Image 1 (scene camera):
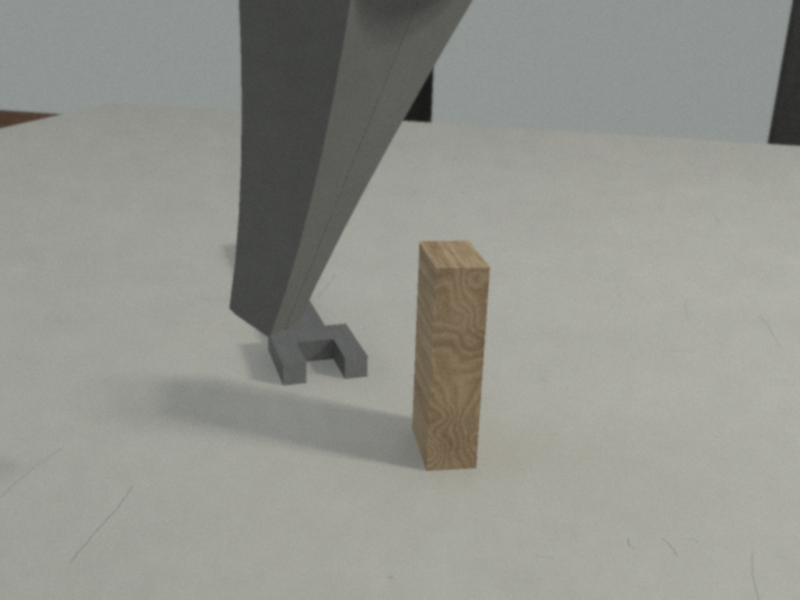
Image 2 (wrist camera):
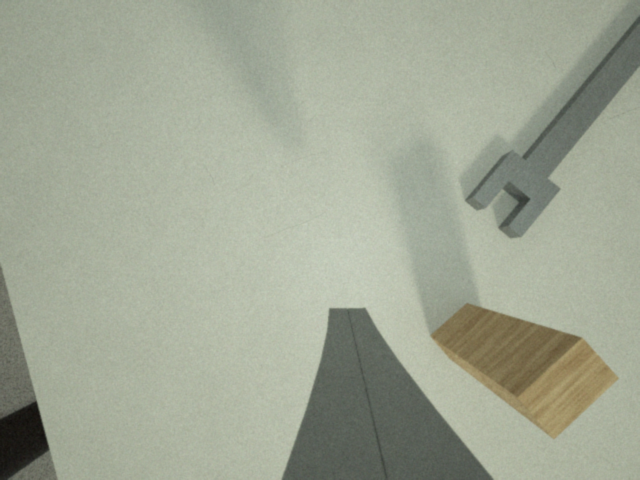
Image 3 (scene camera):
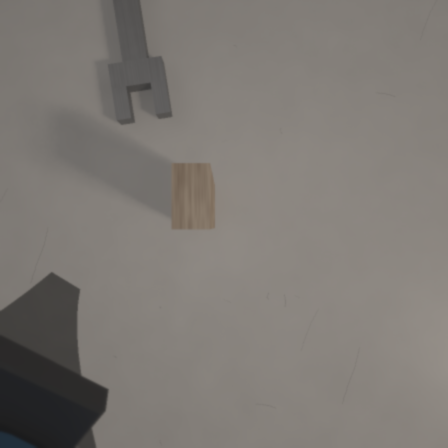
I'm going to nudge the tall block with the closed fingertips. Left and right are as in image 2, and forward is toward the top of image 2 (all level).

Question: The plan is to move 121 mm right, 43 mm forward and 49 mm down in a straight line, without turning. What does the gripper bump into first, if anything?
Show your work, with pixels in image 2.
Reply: Path of the gripper's tip: (346, 324) to (545, 229)
Height above the table: 75 mm to 26 mm
Nothing is in the way.
Answer: Nothing
